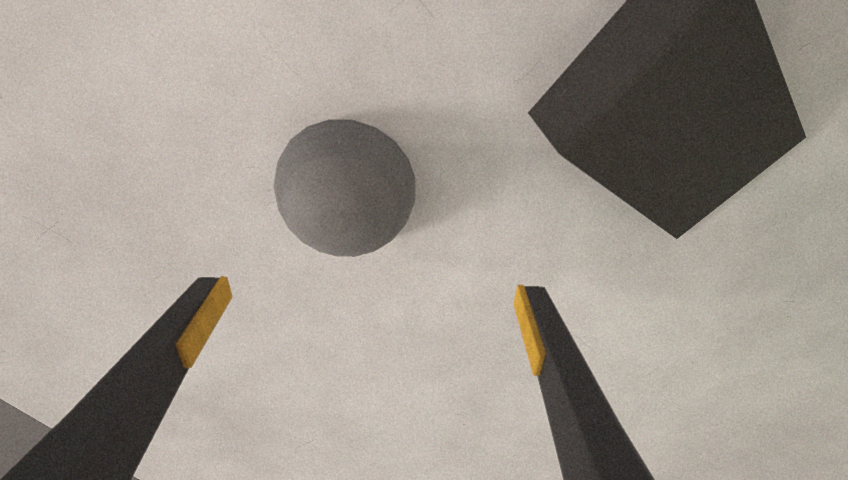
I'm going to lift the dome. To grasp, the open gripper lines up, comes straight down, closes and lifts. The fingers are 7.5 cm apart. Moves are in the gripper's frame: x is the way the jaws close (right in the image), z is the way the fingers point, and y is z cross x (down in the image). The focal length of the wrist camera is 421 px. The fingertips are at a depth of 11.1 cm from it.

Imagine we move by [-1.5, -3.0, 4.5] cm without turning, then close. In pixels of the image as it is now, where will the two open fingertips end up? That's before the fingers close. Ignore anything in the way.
[217, 118] and [457, 127]

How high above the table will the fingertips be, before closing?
1.1 cm

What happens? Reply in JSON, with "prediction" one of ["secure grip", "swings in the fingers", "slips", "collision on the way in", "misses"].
{"prediction": "misses"}
